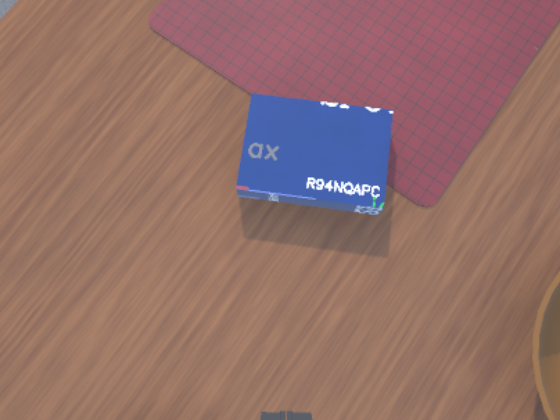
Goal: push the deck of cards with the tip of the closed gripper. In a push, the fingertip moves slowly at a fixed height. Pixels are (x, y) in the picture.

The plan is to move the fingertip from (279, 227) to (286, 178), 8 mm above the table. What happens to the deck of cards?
It slides, and turns clockwise by about 10° (seen from above).
